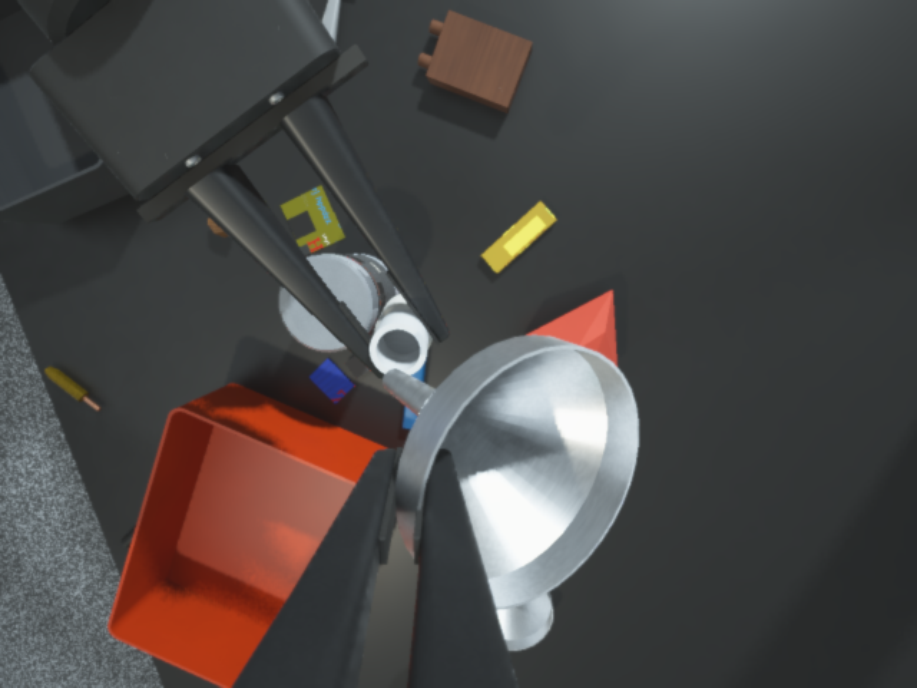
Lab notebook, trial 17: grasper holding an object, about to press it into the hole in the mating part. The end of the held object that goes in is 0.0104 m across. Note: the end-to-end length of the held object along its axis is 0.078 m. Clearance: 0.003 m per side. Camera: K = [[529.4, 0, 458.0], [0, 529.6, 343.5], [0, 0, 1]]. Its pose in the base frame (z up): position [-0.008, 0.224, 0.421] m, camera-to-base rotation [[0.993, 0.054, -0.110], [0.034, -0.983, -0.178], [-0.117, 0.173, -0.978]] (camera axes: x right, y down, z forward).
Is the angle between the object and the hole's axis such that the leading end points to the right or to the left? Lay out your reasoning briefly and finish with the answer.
Leading end at (393, 380)
50 mm back along its center line: (472, 434)
If it were straight, that would be at (373, 448)
The difference has a component of 92.7 px to the right
At about 3.8 px/mm, that's 92.7 / 3.8 = 24.4 mm
Its back end leans asin(24.4 / 50) = 29° that way, so its leading end points to the left
=> Left
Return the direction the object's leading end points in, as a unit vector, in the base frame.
[-0.63, 0.07, -0.78]
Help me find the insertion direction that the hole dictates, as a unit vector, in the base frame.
[-0.13, 0.11, -0.98]
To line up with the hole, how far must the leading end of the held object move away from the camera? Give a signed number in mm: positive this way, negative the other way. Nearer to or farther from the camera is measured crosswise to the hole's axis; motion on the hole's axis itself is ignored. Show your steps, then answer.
Leading end at (393, 380), hole at (398, 350)
Gap along the axis ≈ 14.1 mm
Pushed straight in, it lands at (397, 366)
Its miss has a component of 15.7 px further from the camera
Scale that way ≈ 2.56 px/mm
Offset = 15.7 / 2.56 = 6.1 mm
=> -6.1
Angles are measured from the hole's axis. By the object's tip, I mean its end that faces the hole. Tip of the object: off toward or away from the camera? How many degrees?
Away, 11°
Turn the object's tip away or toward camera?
toward
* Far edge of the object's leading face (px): (391, 391)
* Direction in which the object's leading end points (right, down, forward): [-0.53, -0.24, 0.82]
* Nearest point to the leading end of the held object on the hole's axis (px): (394, 362)
